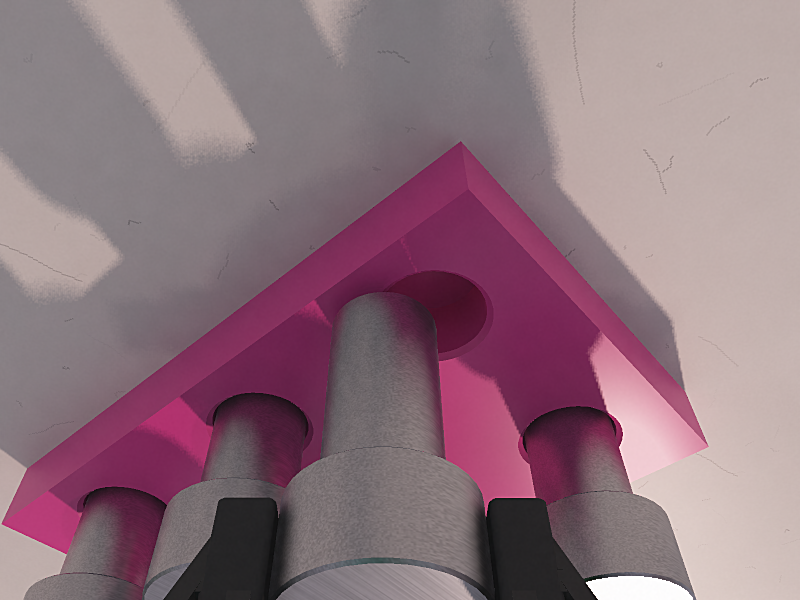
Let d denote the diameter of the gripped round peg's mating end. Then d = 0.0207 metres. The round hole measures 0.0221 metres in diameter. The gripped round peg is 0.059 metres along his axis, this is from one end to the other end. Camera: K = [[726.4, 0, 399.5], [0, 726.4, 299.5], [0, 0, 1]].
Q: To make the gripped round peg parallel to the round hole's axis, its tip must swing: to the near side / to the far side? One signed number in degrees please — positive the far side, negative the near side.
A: 0.0

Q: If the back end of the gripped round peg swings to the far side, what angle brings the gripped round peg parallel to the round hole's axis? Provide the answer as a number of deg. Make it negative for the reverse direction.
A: 0.0

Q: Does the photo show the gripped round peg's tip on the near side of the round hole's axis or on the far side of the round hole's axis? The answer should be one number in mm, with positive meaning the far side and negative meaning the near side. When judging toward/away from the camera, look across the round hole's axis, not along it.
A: 0.3
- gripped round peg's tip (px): [384, 332]
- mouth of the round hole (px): [432, 318]
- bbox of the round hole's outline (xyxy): [378, 275, 487, 357]
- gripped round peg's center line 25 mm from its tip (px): [383, 430]
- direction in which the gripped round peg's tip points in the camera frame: [-0.01, -0.64, 0.77]
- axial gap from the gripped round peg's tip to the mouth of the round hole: 3.4 mm
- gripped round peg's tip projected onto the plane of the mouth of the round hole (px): [384, 321]
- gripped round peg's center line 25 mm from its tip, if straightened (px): [383, 430]
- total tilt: 0.0 degrees
